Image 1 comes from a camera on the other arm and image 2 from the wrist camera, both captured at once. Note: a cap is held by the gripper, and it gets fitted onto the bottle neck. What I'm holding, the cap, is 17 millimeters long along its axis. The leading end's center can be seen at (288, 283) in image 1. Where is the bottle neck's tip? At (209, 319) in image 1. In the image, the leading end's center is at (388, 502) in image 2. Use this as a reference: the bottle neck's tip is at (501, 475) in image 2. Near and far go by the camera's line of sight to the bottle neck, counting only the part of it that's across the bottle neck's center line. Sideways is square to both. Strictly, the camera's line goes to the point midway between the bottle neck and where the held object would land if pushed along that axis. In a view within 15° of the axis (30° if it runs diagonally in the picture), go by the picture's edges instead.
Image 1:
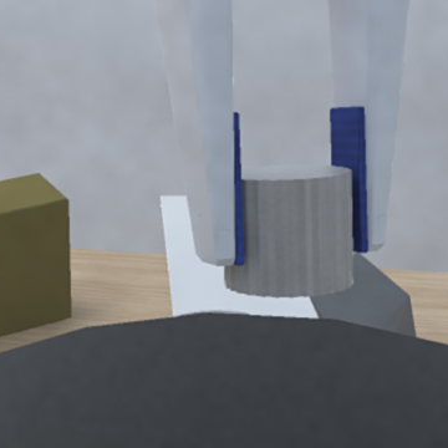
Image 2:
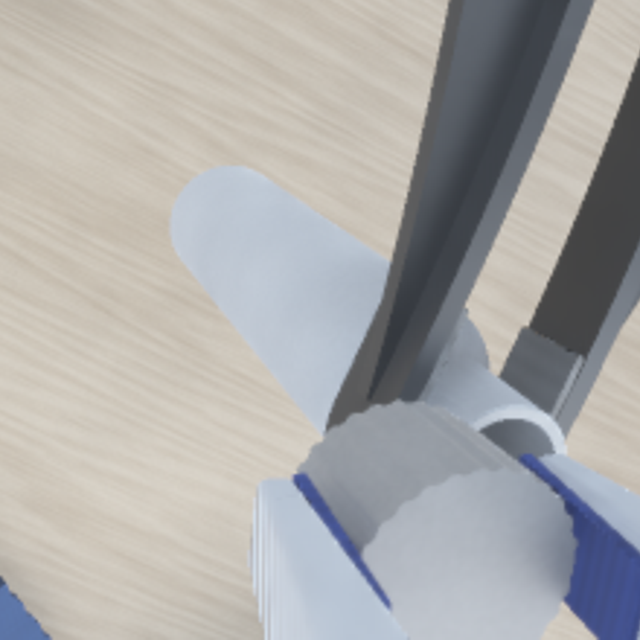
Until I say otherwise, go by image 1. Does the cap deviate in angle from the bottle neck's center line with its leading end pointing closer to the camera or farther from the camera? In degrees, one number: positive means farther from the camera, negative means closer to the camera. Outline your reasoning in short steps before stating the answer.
Leading end at (288, 283)
10 mm back along its center line: (286, 219)
If it were straight, that would be at (286, 218)
The difference has a component of 0.3 px closer to the camera
At about 0.85 px/mm, that's 0.3 / 0.85 = 0.4 mm
Its tail end leans asin(0.4 / 10) = 2° that way, so its leading end points farther from the camera
=> +2
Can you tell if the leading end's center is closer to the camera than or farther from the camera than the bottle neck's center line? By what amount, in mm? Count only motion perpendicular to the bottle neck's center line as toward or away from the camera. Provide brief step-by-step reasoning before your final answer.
Image 1: leading end at (288, 283), bottle neck at (209, 319)
Image 2: leading end at (388, 502), bottle neck at (501, 475)
Let g be the gap along the axis, d the offset away from image 1's camera, and s the offset to the right in image 1
s ≈ 12.1 mm
In image 1 it looks 5.2 mm out along the axis: 0.98 g + 0.21 d - 0.01 s = 5.2
In image 2 it looks 8.5 mm across the axis (down is positive): 0.96 d + 0.28 s = 8.5
Solving: g = 4.3 mm, d = 5.3 mm
=> farther, 5.3 mm
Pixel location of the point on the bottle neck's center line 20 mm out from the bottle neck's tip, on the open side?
(204, 187)
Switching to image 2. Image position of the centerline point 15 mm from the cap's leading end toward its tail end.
(454, 572)
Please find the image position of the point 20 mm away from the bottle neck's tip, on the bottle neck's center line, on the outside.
(599, 565)
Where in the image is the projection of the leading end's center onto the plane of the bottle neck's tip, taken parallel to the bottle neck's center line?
(373, 484)
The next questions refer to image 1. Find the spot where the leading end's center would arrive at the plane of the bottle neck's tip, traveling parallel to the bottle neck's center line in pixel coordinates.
(289, 310)
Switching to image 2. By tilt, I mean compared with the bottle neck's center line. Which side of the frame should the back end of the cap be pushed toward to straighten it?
Left
